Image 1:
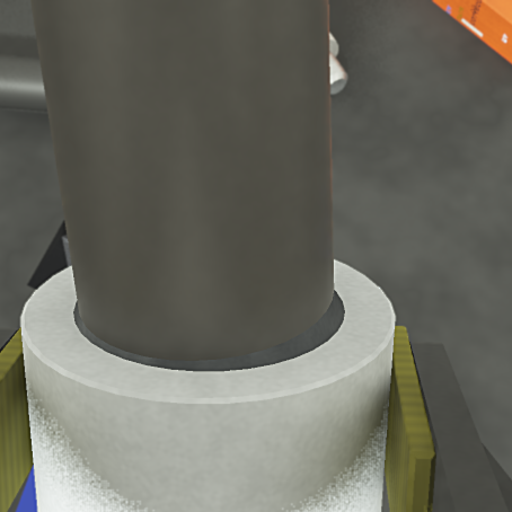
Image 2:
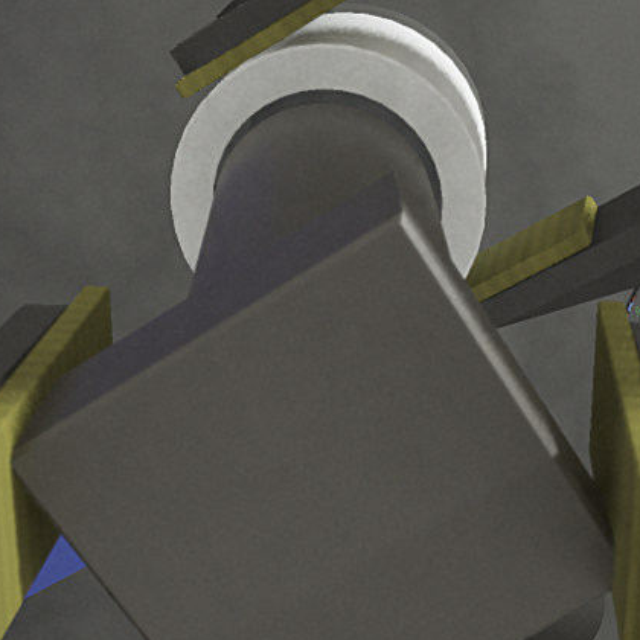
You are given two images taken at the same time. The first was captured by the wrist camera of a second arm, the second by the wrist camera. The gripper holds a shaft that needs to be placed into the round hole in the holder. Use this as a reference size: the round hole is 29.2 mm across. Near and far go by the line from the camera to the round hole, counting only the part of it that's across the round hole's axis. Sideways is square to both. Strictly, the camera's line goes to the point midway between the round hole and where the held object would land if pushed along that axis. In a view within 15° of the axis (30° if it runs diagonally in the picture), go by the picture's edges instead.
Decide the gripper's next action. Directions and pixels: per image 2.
Swing the shaft's tail end 6 degrees left, pivoting on its leading end. Move the shaft 0.7 mm toward the camera. Then slide it straight in.
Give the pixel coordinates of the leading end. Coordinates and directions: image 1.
[206, 291]
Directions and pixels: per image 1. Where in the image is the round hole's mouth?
[210, 306]
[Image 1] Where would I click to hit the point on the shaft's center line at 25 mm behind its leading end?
[187, 66]
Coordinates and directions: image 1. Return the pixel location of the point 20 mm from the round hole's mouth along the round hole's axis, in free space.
[209, 127]
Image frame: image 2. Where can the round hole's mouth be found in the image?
[327, 203]
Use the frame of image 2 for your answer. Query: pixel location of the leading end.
[324, 211]
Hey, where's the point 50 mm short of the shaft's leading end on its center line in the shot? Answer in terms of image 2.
[326, 348]
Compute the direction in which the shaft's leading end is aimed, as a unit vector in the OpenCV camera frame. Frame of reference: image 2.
[-0.07, -0.32, 0.94]
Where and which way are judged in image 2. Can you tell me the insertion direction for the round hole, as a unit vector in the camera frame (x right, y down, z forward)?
[0.03, -0.32, 0.95]
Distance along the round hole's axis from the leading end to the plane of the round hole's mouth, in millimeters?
1.6 mm
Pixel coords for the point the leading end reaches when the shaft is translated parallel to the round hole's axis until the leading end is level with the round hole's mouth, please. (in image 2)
[325, 208]
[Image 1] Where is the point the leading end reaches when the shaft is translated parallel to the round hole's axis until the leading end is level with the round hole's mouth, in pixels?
[206, 304]
